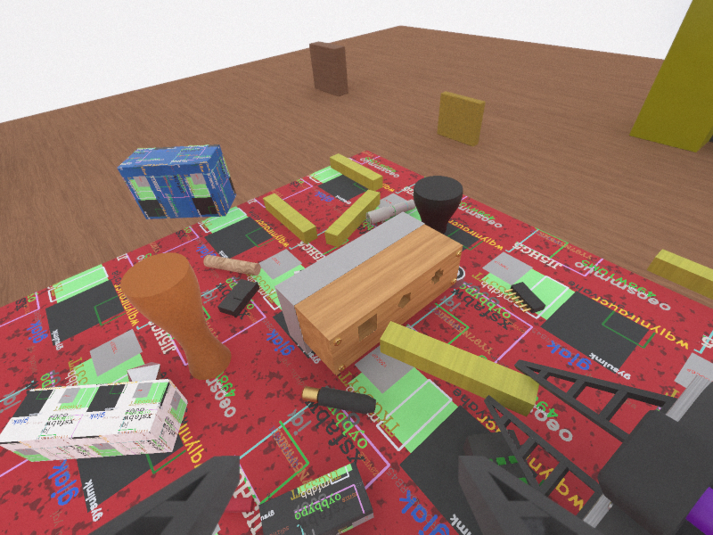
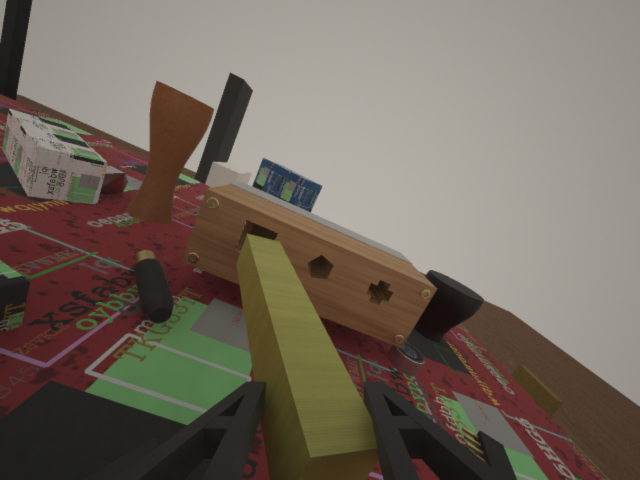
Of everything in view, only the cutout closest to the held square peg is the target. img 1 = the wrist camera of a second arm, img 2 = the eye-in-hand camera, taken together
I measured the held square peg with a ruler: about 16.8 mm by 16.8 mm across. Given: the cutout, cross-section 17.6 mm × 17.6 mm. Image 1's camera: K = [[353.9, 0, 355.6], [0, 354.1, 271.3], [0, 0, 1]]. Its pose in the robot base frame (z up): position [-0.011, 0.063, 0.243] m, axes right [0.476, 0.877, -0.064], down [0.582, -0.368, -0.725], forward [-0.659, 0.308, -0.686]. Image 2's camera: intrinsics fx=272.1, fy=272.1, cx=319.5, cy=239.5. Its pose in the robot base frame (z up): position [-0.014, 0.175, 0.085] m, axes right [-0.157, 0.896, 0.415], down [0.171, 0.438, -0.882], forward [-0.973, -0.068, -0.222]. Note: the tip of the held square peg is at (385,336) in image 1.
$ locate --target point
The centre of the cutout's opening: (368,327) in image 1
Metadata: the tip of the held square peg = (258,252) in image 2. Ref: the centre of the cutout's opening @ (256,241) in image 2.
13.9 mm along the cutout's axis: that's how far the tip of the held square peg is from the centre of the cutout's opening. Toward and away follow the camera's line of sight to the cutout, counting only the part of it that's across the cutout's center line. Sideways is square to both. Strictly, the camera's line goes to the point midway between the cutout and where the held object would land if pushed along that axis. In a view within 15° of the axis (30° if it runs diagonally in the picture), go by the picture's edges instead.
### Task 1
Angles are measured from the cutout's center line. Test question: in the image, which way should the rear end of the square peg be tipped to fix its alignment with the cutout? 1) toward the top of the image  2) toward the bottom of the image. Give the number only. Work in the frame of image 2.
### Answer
1
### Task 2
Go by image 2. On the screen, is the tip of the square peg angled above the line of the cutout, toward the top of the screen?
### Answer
Yes
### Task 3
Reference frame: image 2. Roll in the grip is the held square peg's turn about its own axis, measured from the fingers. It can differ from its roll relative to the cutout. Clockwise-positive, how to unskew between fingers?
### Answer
-24°
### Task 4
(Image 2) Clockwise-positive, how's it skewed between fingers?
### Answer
+24°
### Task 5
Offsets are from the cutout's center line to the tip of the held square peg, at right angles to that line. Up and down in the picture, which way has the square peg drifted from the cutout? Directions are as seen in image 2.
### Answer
Down
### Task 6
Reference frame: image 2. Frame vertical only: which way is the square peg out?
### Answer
Toward the bottom
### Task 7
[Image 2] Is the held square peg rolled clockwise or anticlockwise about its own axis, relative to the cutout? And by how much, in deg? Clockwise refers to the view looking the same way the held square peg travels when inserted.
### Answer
3° anticlockwise
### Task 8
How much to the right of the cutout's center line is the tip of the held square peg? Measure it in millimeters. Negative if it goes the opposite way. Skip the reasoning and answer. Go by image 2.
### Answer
3.4
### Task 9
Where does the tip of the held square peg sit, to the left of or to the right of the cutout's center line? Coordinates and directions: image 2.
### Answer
Right
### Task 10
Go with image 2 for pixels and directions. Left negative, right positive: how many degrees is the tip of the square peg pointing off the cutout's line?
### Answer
-18°
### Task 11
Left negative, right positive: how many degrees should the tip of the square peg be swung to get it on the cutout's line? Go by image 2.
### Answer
18°
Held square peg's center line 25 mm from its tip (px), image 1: (418,350)
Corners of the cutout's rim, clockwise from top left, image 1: (358,327), (376,313), (377,328), (359,341)
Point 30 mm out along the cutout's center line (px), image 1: (397,353)
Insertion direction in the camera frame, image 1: [-0.65, -0.49, 0.58]
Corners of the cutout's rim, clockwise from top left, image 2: (246,220), (277,233), (265,261), (235,249)
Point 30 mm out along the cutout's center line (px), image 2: (243,259)
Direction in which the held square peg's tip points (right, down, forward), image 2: [-0.34, -0.40, 0.85]
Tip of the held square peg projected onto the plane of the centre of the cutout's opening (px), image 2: (263,245)
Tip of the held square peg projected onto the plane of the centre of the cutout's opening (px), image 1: (372,325)
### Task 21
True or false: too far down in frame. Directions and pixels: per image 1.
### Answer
False
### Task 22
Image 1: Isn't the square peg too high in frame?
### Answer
Yes
